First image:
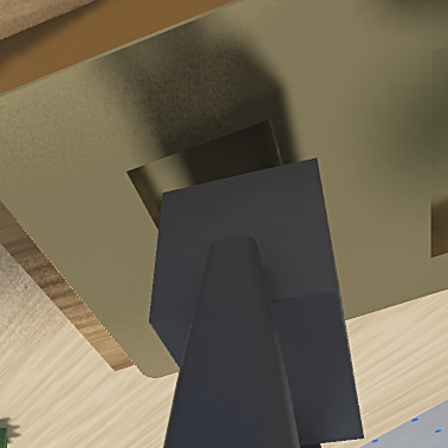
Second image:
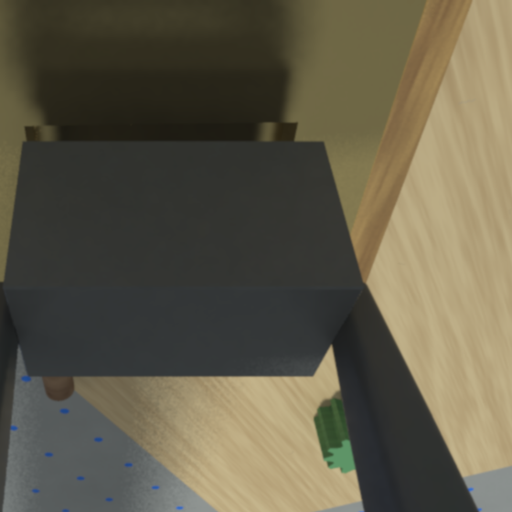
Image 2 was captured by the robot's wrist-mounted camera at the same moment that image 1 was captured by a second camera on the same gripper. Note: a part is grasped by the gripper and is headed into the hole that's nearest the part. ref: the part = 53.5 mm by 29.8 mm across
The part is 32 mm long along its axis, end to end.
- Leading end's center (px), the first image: (267, 267)
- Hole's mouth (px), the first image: (235, 239)
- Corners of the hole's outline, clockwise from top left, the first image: (126, 171), (271, 118), (315, 290), (209, 324)
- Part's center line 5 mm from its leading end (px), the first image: (268, 284)
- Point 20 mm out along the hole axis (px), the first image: (250, 302)
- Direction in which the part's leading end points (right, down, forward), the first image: [0.00, -0.81, 0.59]
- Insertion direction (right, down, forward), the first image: [-0.16, -0.77, 0.62]
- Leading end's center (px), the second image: (167, 197)
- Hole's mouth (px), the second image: (158, 186)
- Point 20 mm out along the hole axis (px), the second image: (163, 249)
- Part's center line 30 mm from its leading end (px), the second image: (175, 329)
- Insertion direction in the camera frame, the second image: [0.00, -0.70, 0.71]
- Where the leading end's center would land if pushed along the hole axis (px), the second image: (165, 164)
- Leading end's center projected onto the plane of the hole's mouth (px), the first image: (258, 236)
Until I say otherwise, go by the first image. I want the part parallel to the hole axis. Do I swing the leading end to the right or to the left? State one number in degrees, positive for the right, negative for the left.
-9
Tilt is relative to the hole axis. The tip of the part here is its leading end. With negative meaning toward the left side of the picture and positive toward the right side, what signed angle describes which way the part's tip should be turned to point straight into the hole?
-9°
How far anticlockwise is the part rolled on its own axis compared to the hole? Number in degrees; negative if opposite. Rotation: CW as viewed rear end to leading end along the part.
-1
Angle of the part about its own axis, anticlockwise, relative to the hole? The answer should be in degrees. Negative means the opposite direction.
-1
